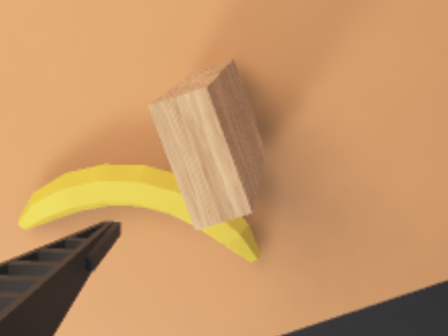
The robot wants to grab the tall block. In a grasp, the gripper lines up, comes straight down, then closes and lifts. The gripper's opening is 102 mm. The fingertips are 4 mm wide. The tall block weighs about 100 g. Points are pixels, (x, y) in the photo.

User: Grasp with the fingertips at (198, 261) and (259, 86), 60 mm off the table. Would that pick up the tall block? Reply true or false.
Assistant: false
